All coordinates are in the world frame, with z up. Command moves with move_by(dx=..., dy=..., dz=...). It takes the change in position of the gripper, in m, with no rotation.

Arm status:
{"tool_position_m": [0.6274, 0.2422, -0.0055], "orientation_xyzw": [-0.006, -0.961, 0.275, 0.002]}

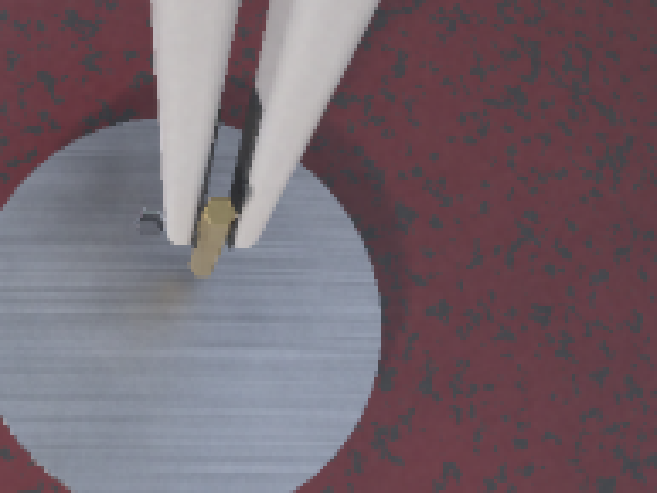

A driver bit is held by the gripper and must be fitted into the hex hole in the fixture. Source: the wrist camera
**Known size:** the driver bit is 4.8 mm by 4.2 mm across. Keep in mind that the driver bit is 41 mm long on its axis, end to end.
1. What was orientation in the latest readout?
[-0.006, -0.961, 0.275, 0.002]

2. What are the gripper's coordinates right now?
[0.6274, 0.2422, -0.0055]
